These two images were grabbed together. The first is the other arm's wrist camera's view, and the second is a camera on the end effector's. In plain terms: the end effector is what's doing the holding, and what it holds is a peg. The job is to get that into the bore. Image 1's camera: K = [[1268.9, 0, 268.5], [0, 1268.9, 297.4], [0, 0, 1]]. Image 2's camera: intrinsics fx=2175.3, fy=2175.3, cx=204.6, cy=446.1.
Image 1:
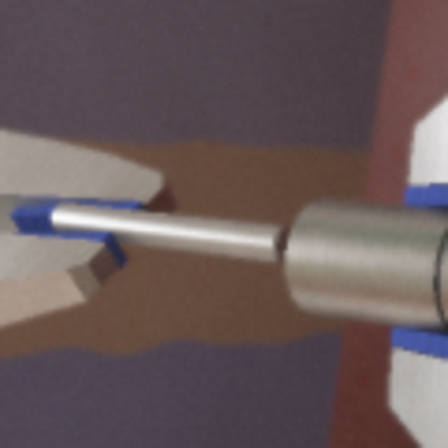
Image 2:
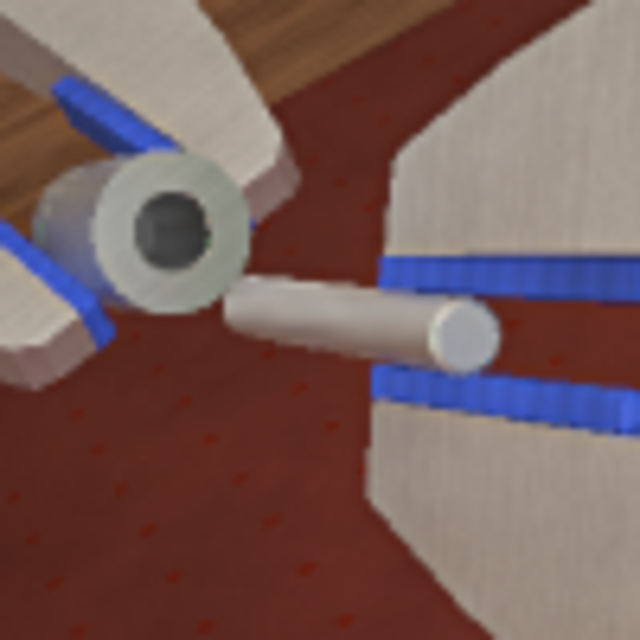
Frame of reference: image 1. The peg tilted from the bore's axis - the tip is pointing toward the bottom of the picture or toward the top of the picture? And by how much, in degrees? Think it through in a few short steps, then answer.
Tip at (286, 245)
30 mm back along its center line: (113, 224)
If it were straight, that would be at (109, 226)
The difference has a component of 2.3 px toward the top of the picture
At about 7.59 px/mm, that's 2.3 / 7.59 = 0.3 mm
Its rear end leans asin(0.3 / 30) = 1° that way, so its tip points toward the bottom of the picture
So: down, 1°
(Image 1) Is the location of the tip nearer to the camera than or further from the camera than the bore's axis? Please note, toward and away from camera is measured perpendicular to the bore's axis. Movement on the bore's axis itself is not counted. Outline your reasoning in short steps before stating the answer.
Image 1: tip at (286, 245), bore at (322, 256)
Image 2: tip at (249, 305), bore at (173, 231)
Let g be the gap along the axis, d the offset away from image 1's camera, and s the offset downward in image 1
s ≈ -0.9 mm
In image 1 it looks 4.3 mm out along the axis: 0.8 g - 0.6 d = 4.3
In image 2 it looks 5.6 mm across the axis (down is positive): 0.82 d - 0.57 s = 5.6
Solving: g = 10.0 mm, d = 6.2 mm
So: further
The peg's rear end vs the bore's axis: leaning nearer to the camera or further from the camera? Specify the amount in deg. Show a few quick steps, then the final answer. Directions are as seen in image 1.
Tip at (286, 245)
30 mm back along its center line: (113, 224)
If it were straight, that would be at (109, 226)
The difference has a component of 3.5 px further from the camera
At about 5.54 px/mm, that's 3.5 / 5.54 = 0.6 mm
Its rear end leans asin(0.6 / 30) = 1° that way, so its tip points nearer to the camera
So: further, 1°
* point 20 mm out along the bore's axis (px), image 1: (187, 242)
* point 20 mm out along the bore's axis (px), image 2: (250, 228)
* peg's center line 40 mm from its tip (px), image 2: (466, 337)
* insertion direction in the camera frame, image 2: [-0.28, -0.08, 0.96]
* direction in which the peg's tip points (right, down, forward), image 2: [-0.28, -0.11, 0.95]
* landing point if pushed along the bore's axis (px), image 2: (211, 303)
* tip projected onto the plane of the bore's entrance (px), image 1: (356, 252)
